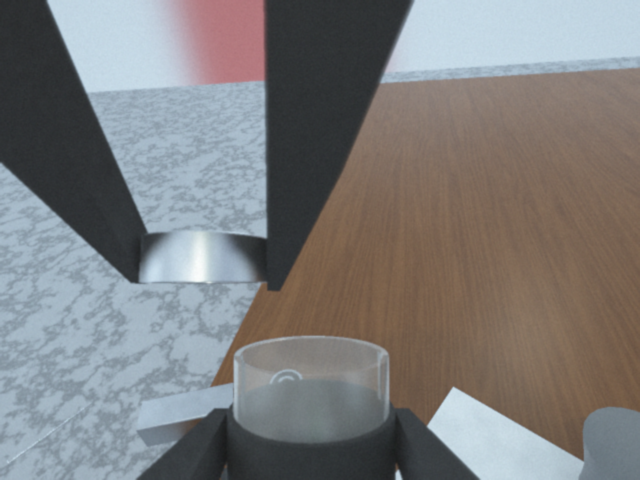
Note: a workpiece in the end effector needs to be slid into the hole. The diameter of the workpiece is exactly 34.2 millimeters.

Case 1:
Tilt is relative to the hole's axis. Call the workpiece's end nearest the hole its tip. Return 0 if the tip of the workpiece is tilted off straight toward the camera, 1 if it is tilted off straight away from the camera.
0

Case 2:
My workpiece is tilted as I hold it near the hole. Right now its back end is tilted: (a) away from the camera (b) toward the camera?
a

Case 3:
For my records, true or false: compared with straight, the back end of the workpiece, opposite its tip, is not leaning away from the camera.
False

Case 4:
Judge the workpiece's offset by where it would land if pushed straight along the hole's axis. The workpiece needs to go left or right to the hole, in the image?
Right

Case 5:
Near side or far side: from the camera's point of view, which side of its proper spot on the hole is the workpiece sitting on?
Far side

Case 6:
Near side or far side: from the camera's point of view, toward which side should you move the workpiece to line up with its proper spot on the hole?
Near side

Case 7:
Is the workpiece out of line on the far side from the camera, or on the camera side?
On the far side from the camera, 14.5 mm.
